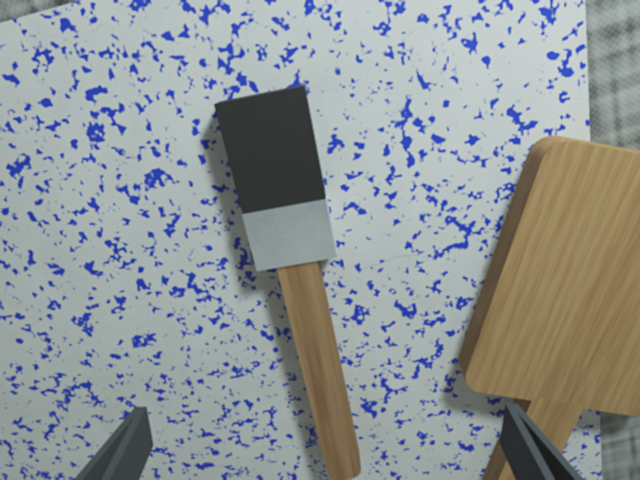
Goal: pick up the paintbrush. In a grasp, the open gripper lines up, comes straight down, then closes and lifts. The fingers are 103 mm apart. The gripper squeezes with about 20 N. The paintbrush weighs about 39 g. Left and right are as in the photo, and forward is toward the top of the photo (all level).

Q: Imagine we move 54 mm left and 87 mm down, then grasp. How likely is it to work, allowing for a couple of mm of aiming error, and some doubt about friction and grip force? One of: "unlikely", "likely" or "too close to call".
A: unlikely

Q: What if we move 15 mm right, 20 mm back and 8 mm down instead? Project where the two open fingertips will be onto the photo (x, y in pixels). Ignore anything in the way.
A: [212, 456] and [530, 454]

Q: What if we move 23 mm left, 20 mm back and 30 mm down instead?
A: [121, 408] and [402, 406]

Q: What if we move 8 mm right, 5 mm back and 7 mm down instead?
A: [186, 420] and [519, 418]

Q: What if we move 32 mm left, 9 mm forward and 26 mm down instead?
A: [77, 349] and [383, 346]

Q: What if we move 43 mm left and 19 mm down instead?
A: [39, 384] and [352, 382]

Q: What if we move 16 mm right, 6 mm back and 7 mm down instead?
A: [212, 425] and [544, 422]

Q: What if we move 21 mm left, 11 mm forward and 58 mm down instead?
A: [143, 297] and [403, 294]

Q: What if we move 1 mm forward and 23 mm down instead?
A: [172, 376] and [479, 373]
